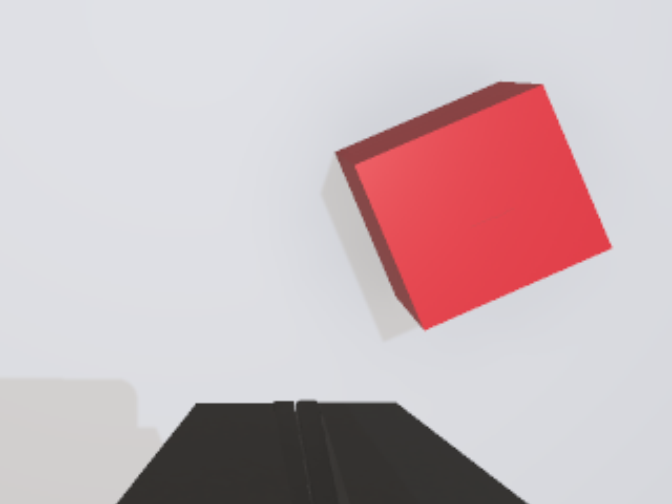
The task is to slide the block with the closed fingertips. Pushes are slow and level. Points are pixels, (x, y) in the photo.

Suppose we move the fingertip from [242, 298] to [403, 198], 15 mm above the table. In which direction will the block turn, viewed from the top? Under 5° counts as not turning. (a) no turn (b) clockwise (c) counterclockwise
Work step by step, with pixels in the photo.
In the photo, it goes mostly right.
The center of mass is at [464, 197].
The push's line passes above the center of mass.
Pushing right, above the center of mass, turns it clockwise.
Answer: b
